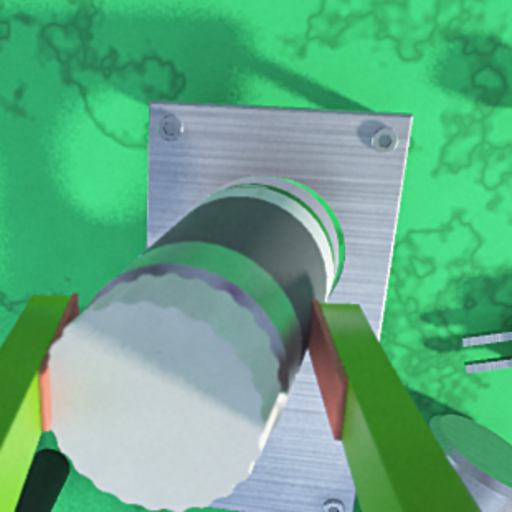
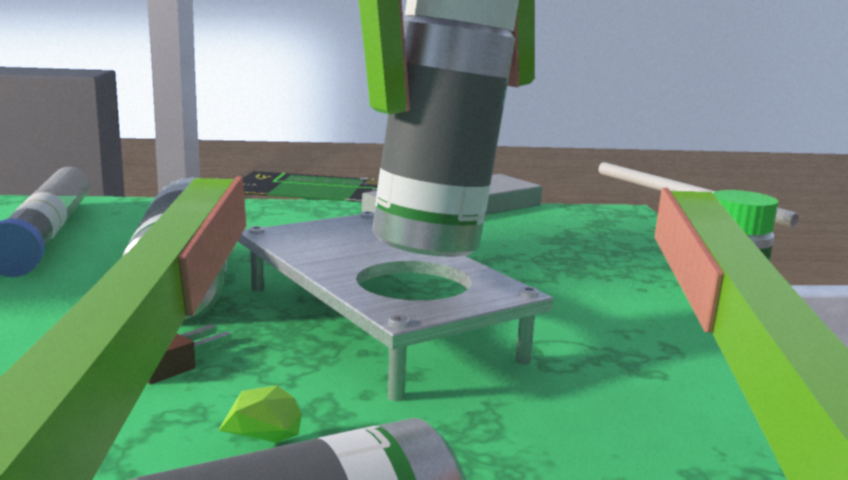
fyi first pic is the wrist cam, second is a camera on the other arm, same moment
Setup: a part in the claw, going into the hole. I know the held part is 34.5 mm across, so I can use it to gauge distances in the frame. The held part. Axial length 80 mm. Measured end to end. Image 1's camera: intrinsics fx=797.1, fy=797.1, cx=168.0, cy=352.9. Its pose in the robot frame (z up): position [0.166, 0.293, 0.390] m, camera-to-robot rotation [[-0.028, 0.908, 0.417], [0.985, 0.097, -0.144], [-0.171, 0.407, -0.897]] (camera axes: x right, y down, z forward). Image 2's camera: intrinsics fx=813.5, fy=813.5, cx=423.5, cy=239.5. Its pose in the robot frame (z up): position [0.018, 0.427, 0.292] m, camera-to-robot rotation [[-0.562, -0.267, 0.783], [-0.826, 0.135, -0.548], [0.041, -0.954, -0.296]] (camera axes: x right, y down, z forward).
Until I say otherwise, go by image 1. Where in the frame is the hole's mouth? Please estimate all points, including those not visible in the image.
x=266, y=253

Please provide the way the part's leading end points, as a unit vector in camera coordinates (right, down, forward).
[0.30, -0.39, 0.87]

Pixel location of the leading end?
x=262, y=250

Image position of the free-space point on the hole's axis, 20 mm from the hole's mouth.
x=261, y=280

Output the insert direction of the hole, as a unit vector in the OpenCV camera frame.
[0.17, -0.41, 0.90]

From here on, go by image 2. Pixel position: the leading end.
x=425, y=243

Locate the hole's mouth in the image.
x=413, y=279

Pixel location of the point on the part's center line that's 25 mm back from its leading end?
x=437, y=165

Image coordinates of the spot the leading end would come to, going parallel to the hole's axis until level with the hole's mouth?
x=423, y=283

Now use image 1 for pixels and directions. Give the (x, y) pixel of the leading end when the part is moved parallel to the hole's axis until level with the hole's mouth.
x=266, y=233

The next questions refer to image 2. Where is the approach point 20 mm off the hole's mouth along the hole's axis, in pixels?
x=416, y=220

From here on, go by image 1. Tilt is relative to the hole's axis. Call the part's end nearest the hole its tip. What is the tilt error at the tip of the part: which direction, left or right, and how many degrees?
Right, 8°

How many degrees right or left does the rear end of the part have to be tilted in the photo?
8° right.

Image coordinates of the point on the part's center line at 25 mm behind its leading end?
x=238, y=285

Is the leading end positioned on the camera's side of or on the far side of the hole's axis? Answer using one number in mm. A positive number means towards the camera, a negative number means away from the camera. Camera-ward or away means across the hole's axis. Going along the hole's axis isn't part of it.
4.9

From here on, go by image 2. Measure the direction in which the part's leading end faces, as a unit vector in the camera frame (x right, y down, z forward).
[-0.15, 0.96, 0.22]

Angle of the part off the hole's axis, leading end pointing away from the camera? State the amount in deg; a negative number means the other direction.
-4
